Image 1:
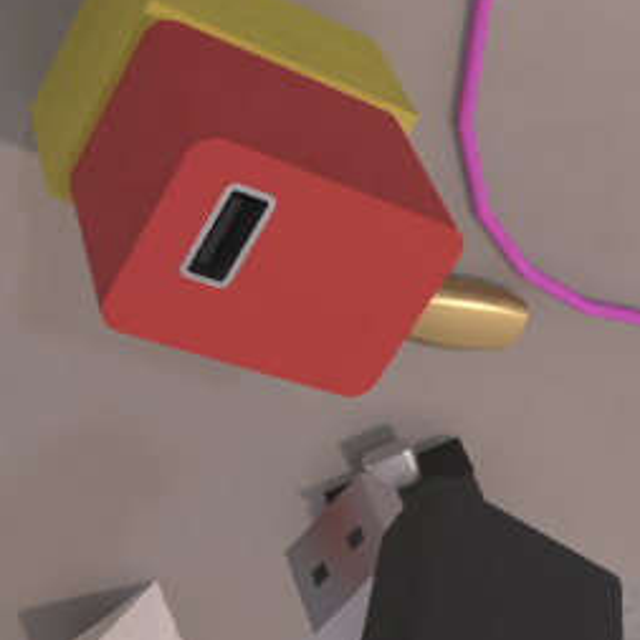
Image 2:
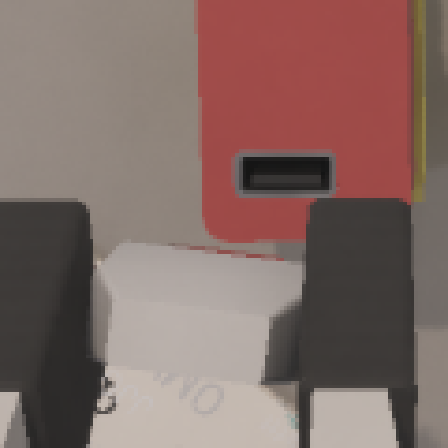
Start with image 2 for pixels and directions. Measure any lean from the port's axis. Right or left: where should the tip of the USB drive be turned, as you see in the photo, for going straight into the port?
right
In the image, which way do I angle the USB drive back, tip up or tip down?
Tip up
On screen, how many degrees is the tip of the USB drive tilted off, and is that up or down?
5°, down
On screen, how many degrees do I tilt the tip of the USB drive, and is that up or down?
5°, up
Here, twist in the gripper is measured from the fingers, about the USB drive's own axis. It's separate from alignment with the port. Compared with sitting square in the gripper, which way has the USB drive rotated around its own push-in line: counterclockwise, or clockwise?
It has rotated clockwise, by 8 degrees.
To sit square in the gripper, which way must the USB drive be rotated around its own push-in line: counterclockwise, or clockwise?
It must be rotated counterclockwise, by 8 degrees.
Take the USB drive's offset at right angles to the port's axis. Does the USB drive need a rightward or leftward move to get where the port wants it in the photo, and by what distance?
Rightward, 0.8 mm
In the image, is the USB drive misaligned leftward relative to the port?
Yes
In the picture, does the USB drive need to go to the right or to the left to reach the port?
It needs to go to the right.
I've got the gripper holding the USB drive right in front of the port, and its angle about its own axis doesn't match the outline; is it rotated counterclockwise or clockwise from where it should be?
It's rotated 8° clockwise from where it should be.
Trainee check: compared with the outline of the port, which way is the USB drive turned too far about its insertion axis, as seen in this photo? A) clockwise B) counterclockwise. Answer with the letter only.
A
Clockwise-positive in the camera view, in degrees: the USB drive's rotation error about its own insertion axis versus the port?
8°
